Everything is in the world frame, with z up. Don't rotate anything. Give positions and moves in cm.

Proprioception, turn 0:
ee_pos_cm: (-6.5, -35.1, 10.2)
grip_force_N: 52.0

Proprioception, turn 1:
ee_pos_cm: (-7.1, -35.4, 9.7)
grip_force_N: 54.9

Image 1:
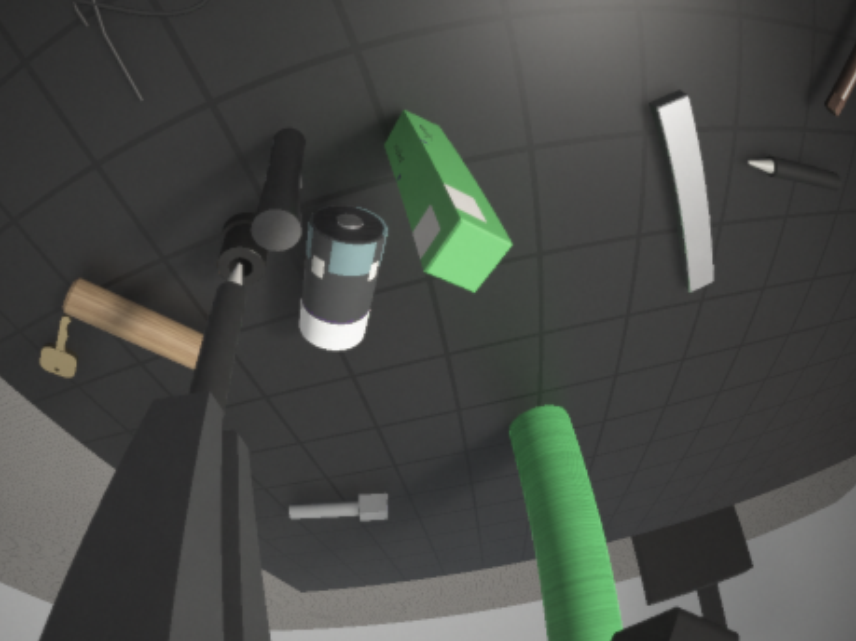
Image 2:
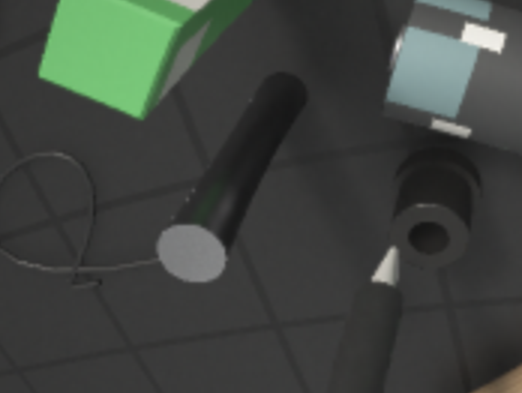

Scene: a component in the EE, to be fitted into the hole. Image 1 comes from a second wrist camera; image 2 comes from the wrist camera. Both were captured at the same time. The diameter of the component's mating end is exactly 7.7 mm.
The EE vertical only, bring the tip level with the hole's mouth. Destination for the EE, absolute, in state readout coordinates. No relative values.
(-7.1, -35.4, 8.8)

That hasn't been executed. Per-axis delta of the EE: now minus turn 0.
(-0.6, -0.3, -0.5)

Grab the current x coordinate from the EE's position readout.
-7.1 cm
